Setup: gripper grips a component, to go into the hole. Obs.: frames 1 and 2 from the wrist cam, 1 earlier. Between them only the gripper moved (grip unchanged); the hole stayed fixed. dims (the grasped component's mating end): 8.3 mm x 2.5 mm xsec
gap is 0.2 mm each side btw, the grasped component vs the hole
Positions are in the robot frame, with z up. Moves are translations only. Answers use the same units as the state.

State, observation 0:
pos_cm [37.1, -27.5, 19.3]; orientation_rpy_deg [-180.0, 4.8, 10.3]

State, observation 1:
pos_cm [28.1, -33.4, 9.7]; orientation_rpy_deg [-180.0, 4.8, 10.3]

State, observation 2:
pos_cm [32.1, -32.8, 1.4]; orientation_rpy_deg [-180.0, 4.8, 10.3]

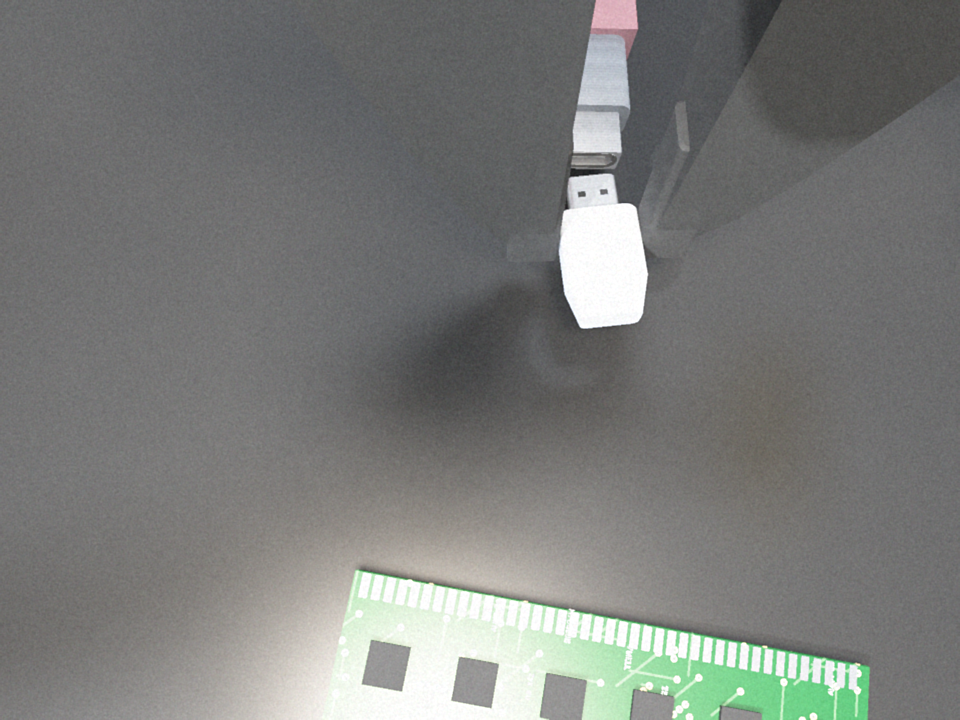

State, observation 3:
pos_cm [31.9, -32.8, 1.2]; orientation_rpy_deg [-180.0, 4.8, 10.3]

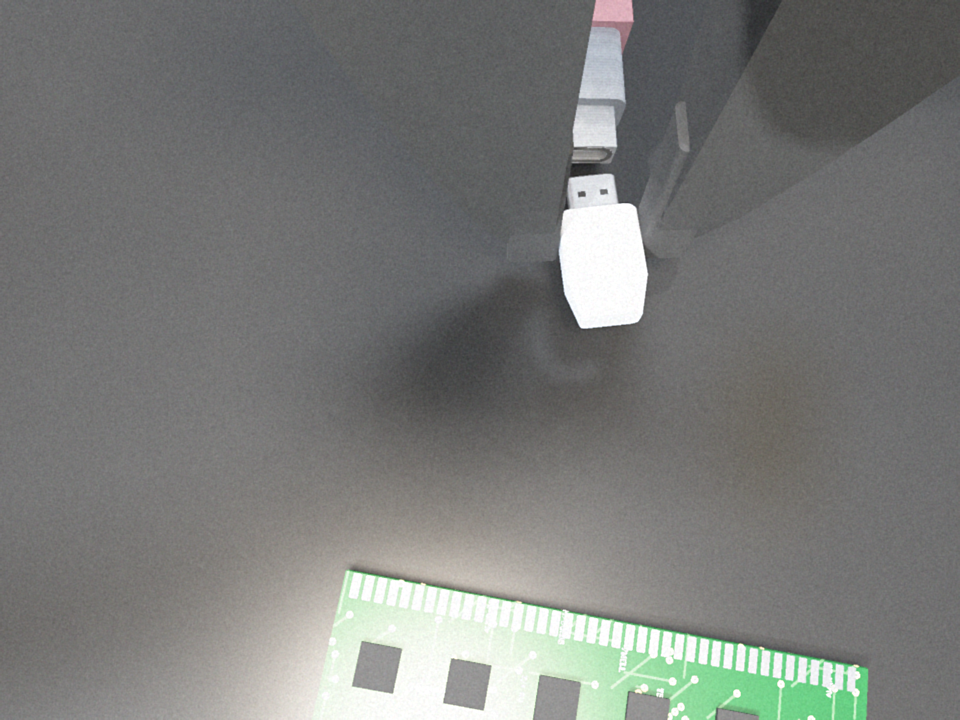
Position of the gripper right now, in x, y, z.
[31.9, -32.8, 1.2]
